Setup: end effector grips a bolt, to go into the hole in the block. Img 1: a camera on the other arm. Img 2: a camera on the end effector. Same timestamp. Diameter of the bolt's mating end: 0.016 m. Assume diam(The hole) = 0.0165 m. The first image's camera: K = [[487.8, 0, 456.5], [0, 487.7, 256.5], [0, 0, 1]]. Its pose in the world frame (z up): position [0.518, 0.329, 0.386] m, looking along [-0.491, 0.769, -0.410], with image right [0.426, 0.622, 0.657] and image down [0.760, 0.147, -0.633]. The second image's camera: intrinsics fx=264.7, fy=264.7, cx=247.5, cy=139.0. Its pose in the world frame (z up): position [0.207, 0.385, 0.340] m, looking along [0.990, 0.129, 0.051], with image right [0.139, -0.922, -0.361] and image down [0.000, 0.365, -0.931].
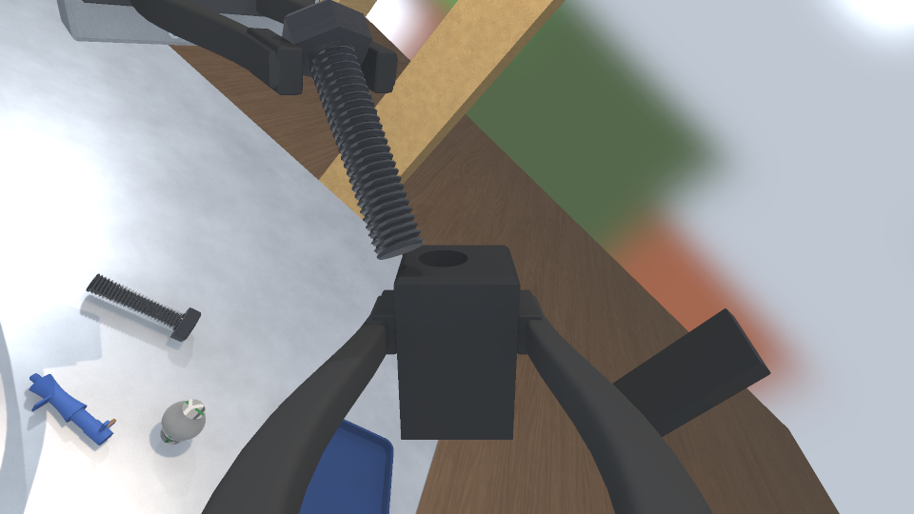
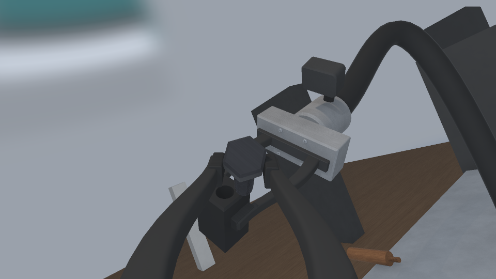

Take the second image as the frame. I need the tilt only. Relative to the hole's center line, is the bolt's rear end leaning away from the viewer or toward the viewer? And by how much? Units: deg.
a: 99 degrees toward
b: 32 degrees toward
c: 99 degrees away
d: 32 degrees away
b
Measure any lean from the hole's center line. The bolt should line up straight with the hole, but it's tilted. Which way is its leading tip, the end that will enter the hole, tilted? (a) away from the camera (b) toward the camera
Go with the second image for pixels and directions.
a
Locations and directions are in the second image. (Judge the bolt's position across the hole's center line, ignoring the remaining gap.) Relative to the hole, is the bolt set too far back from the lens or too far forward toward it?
Too far forward toward the lens, 1 mm.
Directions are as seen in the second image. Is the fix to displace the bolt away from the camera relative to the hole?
Yes
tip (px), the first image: [401, 251]
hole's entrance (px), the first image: [443, 258]
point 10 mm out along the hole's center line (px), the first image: [442, 229]
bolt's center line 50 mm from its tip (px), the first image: [348, 103]
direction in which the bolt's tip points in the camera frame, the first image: [0.35, 0.94, -0.08]
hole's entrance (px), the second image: [224, 191]
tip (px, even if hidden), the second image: [243, 187]
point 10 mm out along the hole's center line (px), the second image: [224, 183]
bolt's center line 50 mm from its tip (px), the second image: [244, 169]
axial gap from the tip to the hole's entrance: 6 mm
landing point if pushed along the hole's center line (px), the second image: [243, 192]
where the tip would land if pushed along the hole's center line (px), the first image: [402, 270]
